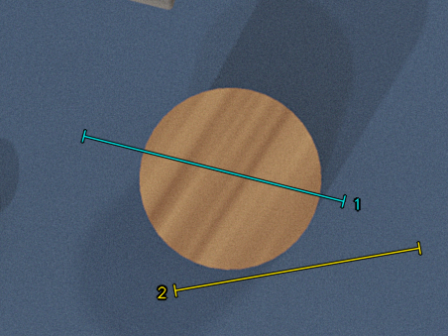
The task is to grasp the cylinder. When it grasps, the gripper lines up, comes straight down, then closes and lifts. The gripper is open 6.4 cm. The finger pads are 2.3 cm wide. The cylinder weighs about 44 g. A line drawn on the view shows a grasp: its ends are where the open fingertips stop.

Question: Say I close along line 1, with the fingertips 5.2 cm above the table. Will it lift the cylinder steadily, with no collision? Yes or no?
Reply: No
